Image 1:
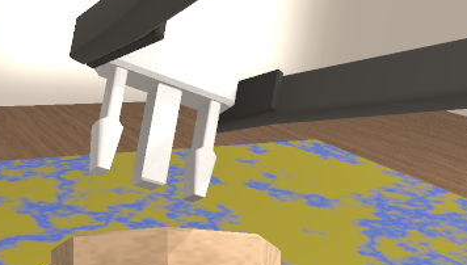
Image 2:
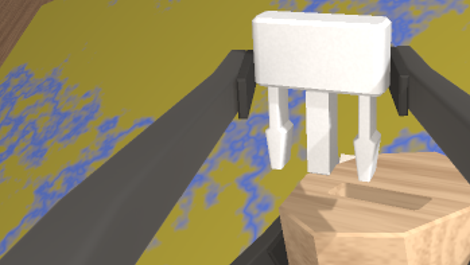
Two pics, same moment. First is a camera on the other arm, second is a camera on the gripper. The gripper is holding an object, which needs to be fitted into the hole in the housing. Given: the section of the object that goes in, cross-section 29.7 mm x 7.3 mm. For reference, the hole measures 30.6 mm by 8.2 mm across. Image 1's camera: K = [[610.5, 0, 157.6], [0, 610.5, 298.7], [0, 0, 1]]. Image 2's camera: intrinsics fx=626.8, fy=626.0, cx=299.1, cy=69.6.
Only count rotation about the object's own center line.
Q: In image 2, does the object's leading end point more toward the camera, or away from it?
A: Away
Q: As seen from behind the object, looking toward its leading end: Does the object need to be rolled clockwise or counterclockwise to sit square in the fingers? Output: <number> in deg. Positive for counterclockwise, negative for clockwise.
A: 19
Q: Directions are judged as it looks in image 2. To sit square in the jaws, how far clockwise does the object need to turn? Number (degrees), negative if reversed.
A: -19
